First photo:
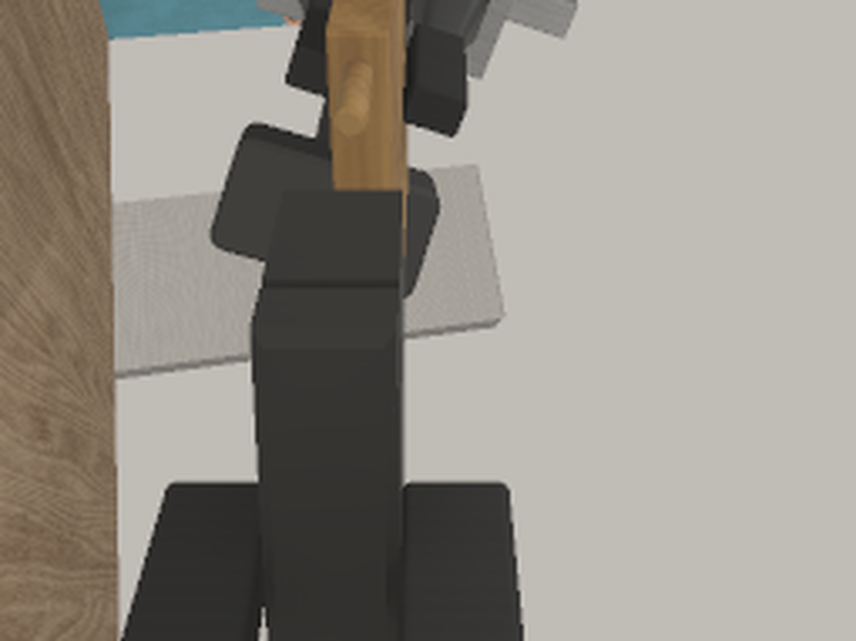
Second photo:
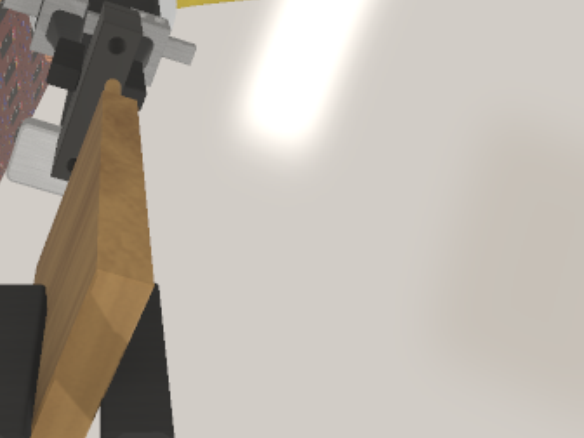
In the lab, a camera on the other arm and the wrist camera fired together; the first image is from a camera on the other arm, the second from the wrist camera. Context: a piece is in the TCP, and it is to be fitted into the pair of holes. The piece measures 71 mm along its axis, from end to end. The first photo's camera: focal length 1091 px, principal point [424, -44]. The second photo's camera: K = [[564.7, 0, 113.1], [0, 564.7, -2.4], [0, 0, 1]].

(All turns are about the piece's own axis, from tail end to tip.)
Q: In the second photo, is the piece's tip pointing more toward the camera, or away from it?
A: away
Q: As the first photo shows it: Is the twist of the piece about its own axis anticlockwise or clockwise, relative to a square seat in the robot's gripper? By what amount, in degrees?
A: 20 degrees anticlockwise
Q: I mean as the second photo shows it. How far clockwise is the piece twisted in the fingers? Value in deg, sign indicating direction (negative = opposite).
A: 20
